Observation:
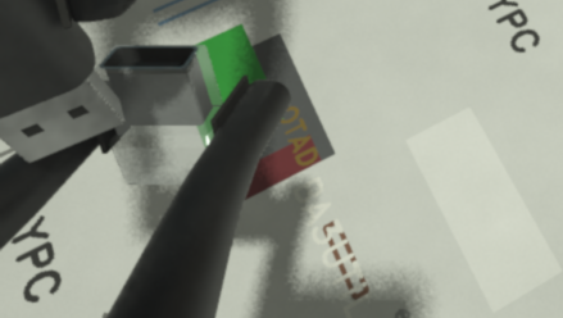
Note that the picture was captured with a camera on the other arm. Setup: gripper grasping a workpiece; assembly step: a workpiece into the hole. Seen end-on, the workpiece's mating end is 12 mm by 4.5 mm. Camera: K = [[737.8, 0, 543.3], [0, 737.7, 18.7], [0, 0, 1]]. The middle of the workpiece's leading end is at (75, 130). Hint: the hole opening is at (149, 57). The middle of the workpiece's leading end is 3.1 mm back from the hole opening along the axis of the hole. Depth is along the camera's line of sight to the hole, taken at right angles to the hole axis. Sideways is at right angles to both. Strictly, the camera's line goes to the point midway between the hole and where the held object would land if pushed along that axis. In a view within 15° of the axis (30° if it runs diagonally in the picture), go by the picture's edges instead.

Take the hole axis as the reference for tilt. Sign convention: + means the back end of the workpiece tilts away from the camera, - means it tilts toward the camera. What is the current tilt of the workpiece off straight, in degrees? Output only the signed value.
-15
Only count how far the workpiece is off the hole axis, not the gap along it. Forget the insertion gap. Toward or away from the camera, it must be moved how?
Away from the camera
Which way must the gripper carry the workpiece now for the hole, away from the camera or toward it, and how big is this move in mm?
Away from the camera, 17.3 mm.
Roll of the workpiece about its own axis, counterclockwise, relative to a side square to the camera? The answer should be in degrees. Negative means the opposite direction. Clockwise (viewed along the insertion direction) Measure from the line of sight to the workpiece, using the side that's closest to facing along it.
-22
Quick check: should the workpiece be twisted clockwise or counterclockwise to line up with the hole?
clockwise
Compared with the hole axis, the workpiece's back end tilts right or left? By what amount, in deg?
11° left
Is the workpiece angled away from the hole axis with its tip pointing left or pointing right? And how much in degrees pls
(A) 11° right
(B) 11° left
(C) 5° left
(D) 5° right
A
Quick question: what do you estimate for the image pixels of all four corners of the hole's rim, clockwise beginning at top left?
(117, 47), (196, 47), (183, 66), (101, 66)
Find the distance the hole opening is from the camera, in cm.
13.3 cm
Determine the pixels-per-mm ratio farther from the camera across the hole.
3.3
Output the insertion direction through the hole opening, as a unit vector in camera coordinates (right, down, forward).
[0.00, 0.84, 0.54]
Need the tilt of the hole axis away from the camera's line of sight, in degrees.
59
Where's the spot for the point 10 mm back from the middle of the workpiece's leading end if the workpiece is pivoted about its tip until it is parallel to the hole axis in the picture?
(48, 69)
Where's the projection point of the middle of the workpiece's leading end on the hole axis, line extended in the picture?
(144, 41)
